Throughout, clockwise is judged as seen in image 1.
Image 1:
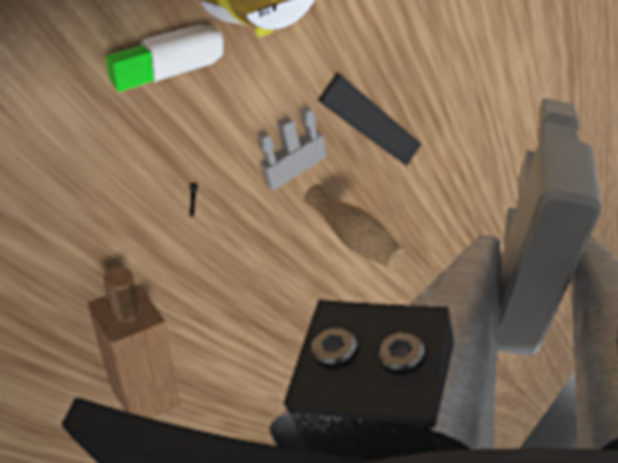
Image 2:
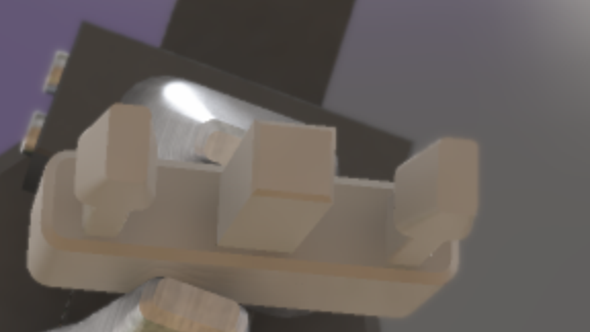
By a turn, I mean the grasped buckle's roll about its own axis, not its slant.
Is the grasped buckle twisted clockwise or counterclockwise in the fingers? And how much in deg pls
15° clockwise
